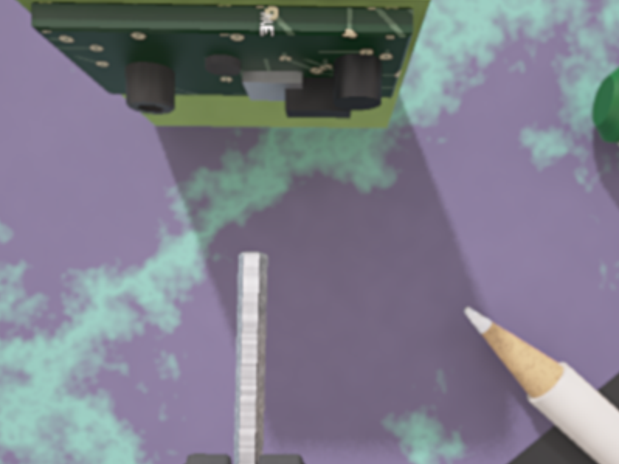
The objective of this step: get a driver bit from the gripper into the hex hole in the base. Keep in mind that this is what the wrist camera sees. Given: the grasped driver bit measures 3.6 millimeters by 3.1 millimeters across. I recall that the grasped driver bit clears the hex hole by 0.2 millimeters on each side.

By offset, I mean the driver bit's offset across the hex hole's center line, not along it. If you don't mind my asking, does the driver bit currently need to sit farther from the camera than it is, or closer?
farther

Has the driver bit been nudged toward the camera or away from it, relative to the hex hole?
Toward it

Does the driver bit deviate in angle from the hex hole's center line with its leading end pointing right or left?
Right

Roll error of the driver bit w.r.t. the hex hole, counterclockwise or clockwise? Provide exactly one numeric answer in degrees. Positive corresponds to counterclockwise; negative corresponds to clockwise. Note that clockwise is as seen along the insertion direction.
0.0

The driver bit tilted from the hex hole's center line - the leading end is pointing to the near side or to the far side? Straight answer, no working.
Far side

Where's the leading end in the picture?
(253, 254)

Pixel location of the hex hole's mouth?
(150, 108)

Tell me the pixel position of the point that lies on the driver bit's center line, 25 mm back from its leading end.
(248, 451)

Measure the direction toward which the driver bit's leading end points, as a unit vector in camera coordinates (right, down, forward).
[0.02, -1.00, 0.05]

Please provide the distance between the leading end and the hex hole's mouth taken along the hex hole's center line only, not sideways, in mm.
22 mm

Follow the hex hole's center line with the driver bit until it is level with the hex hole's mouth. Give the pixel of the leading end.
(253, 76)
